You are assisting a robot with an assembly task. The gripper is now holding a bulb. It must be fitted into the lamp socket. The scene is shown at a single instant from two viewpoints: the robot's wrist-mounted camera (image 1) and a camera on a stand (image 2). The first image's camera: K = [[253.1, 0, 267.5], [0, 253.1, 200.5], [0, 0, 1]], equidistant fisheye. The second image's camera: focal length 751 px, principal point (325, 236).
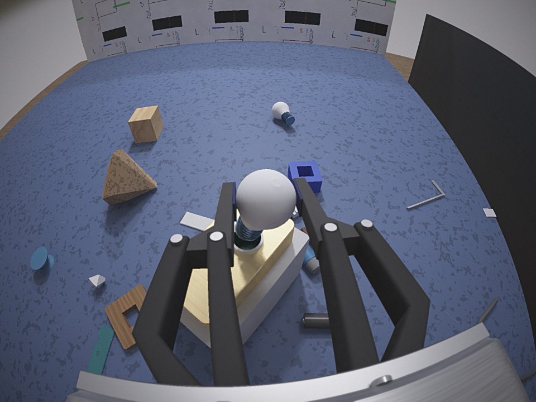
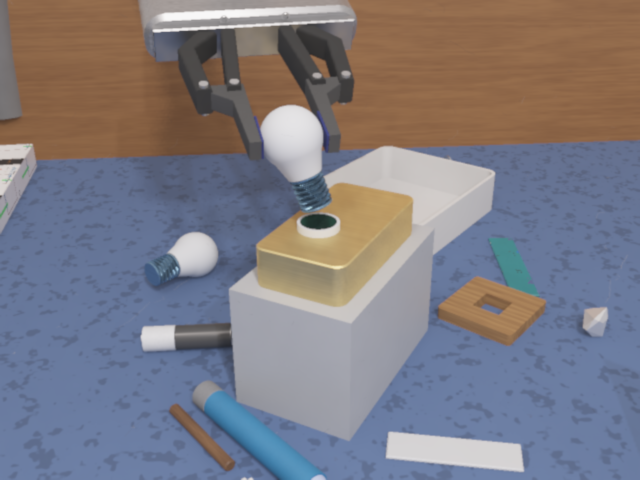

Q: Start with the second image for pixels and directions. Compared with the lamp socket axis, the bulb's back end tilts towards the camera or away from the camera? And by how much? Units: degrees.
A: 4.7 degrees away
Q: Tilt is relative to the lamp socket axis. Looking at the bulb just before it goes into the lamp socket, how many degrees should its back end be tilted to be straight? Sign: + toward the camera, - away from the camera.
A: +4.7°
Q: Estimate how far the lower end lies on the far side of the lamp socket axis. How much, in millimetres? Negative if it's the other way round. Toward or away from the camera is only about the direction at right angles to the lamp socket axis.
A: -0.7
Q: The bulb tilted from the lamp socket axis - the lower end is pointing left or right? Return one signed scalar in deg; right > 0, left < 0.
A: 19.2
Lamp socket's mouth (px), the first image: (247, 237)
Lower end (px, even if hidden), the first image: (247, 229)
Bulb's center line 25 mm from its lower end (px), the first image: (259, 209)
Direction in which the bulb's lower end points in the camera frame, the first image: [-0.32, 0.50, 0.80]
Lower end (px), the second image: (316, 205)
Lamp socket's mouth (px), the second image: (318, 221)
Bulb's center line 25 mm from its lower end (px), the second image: (299, 158)
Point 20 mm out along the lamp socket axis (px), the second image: (318, 184)
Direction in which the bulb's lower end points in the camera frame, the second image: [0.33, 0.87, 0.36]
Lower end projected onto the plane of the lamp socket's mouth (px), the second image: (317, 222)
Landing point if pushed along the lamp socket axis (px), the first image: (248, 236)
